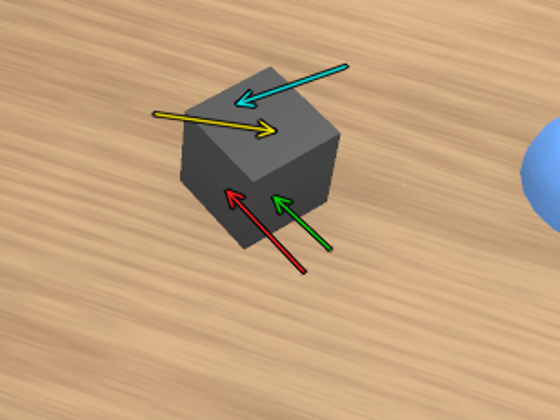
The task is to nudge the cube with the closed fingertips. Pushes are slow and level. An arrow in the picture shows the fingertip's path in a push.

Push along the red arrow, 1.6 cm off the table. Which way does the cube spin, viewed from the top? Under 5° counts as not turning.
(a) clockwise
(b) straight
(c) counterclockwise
a
